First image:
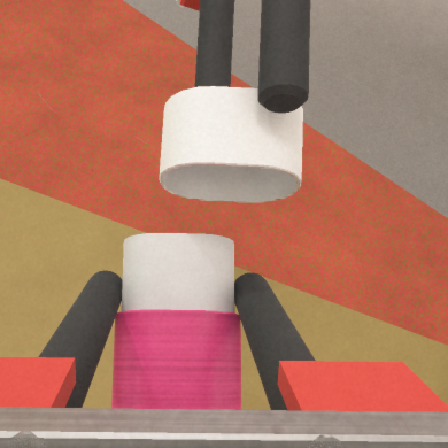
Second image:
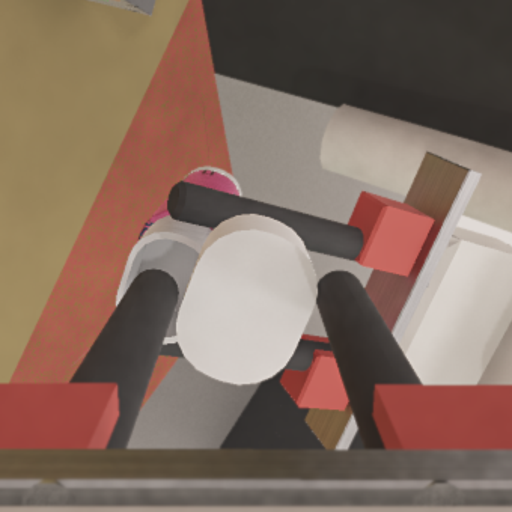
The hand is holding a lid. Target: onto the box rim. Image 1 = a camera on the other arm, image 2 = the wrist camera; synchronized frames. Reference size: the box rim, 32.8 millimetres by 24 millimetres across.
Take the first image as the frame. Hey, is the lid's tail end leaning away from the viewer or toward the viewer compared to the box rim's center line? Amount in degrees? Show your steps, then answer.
Leading end at x=229, y=185
10 mm back along its center line: x=230, y=149
If it were straight, that would be at x=228, y=149
The difference has a component of 0.4 px toward the viewer
At about 1.69 px/mm, that's 0.4 / 1.69 = 0.2 mm
Its tail end leans asin(0.2 / 10) = 1° that way, so its leading end points away from the viewer
So: 1° toward
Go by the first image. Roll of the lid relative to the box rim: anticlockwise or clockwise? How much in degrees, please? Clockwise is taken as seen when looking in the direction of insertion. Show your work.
Across its leading end, its midline runs from x=159, y=181 to x=299, y=188
Matched to the box rim, that would run from x=159, y=180 to x=298, y=189
So it's rolled about 2° clockwise
So: 2° clockwise
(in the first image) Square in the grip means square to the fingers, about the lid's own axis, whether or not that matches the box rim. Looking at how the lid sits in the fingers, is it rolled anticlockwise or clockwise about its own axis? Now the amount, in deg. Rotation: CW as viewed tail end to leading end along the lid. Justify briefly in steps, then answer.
Across its leading end, its midline runs from x=159, y=181 to x=299, y=188
Square in the fingers, that would run from x=162, y=172 to x=289, y=197
So it's rolled about 22° clockwise
So: 22° clockwise
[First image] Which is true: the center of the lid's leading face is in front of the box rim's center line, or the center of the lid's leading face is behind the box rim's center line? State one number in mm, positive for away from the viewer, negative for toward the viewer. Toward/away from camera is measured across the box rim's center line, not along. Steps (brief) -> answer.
The first image: leading end at x=229, y=185, box rim at x=179, y=244
The second image: leading end at x=246, y=285, box rim at x=164, y=289
Let g be the gap along the axis, d the offset away from the first image's camera, and s the offset to the right in the first image
s ≈ 13.9 mm
In the first image it looks 15.7 mm out along the axis: 0.97 g - 0.25 d + 0.01 s = 15.7
In the second image it looks 18.0 mm across the axis (right is positive): -1.0 d - 0.09 s = 18.0
Solving: g = 11.1 mm, d = -19.3 mm
So: -19.3
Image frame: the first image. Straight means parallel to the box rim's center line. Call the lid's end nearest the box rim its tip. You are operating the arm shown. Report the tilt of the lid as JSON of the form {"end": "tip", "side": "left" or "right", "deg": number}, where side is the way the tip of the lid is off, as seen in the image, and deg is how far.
{"end": "tip", "side": "left", "deg": 3}
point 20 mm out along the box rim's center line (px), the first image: x=179, y=181
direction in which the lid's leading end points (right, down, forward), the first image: [-0.06, 0.98, -0.16]
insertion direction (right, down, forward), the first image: [-0.01, 0.98, -0.19]
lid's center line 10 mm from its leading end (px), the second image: x=246, y=297
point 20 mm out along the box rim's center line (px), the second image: x=150, y=316
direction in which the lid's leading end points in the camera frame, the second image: [-0.01, -0.29, 0.96]
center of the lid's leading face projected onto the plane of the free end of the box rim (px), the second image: x=248, y=272
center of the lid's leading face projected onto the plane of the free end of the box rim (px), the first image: x=229, y=225
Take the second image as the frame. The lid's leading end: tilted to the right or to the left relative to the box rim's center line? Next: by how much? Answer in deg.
2° left
